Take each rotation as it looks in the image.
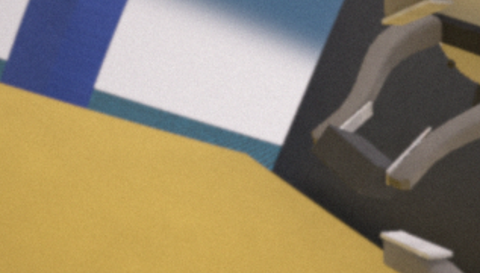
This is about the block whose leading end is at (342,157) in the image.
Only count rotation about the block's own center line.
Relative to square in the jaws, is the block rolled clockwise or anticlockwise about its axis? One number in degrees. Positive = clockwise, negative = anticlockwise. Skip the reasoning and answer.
12
